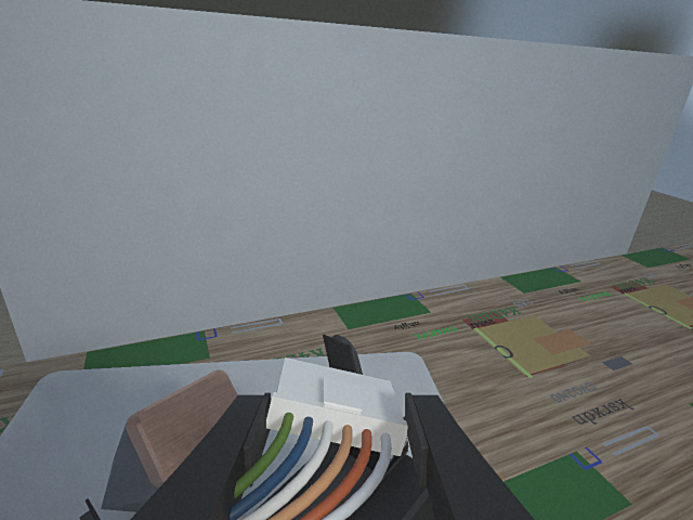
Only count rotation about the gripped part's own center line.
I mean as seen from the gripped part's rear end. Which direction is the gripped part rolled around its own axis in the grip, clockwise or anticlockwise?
Clockwise
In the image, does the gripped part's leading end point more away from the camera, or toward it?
Away
